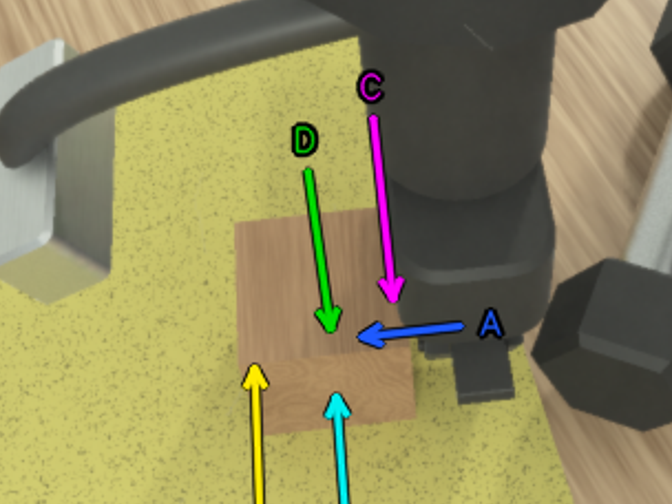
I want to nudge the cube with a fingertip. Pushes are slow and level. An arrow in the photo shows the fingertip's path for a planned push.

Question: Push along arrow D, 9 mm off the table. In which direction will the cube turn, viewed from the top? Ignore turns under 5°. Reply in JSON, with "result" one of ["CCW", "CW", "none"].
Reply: {"result": "none"}
